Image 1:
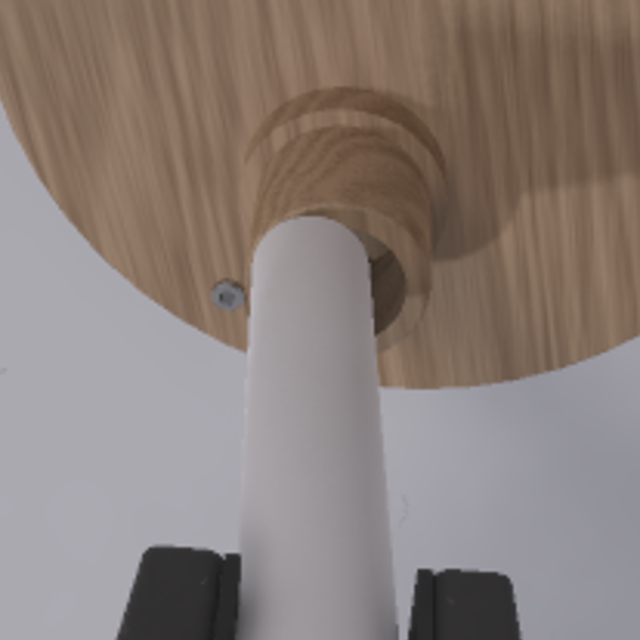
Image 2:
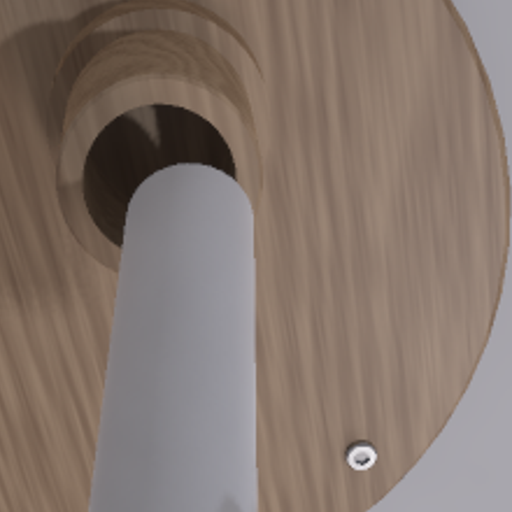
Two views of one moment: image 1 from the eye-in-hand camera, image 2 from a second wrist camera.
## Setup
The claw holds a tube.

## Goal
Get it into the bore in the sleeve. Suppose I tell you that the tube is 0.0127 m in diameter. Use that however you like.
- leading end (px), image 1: (310, 270)
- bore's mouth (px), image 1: (337, 286)
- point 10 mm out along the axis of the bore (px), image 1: (333, 338)
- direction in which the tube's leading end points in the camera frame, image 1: [-0.07, -0.58, 0.81]
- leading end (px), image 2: (189, 224)
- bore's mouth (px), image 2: (159, 184)
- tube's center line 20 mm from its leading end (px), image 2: (183, 336)
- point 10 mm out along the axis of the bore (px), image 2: (160, 220)
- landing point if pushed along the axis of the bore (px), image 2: (189, 216)
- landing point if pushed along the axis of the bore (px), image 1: (312, 259)
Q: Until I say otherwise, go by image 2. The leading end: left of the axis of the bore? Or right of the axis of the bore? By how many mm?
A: 2.9 mm right
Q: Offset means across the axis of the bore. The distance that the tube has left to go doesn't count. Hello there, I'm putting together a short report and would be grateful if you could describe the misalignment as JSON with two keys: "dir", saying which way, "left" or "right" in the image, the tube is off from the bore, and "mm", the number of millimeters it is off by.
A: {"dir": "right", "mm": 2.9}
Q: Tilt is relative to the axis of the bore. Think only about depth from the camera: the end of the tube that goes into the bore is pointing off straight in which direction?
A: Toward the camera
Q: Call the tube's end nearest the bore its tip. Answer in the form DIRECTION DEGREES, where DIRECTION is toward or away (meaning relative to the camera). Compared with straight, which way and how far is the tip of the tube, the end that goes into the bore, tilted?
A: toward 7.9
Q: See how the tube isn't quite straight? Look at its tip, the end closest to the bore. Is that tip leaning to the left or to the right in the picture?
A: Right
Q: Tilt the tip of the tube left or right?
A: Left
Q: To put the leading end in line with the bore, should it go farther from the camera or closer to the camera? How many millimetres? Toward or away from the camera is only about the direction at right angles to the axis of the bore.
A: 3.4 mm closer
